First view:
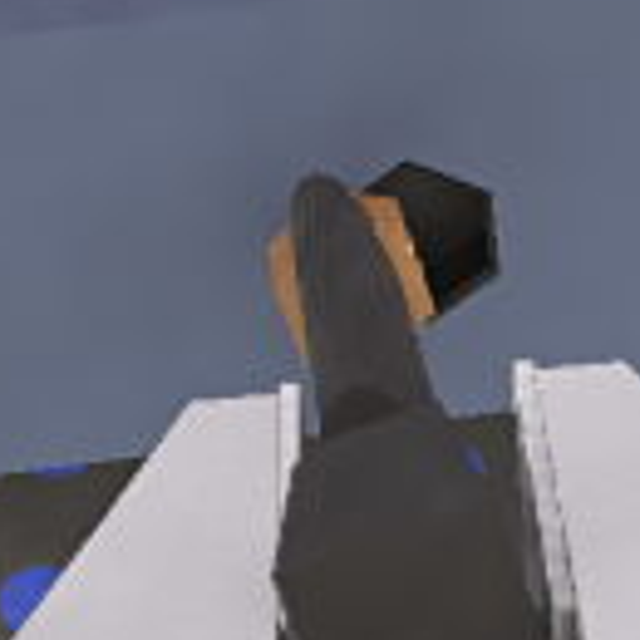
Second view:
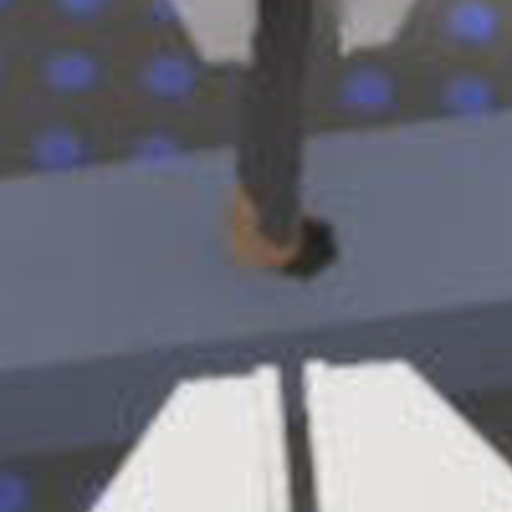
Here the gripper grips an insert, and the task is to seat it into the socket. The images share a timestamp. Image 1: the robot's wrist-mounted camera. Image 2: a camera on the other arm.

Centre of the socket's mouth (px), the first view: (416, 244)
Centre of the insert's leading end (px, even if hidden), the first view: (345, 256)
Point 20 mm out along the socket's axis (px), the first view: (433, 407)
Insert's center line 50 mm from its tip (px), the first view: (419, 589)
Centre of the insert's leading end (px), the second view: (263, 245)
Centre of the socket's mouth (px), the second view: (298, 245)
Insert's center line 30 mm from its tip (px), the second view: (274, 47)
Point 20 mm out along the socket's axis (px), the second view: (302, 139)
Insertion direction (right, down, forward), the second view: [0.03, 0.50, 0.86]
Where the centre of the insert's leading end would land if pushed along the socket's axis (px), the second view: (263, 249)
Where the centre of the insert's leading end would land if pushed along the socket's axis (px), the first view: (344, 250)

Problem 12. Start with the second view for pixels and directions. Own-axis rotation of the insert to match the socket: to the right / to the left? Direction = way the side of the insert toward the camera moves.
Left

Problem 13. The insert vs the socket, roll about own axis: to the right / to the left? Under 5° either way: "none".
Right

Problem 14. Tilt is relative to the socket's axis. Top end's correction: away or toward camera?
toward

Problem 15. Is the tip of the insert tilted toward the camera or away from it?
toward

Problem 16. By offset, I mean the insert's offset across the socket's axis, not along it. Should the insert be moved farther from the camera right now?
Yes

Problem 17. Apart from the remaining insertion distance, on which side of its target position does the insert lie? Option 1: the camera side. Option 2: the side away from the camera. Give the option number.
1

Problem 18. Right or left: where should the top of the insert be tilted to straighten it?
left

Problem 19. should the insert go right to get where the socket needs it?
yes
